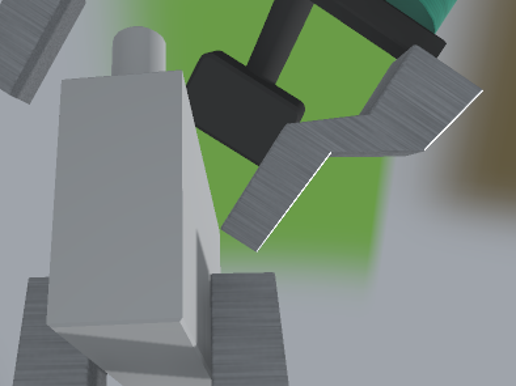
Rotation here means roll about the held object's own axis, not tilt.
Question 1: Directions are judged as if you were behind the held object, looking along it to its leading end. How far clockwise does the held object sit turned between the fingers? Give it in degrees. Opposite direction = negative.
-5
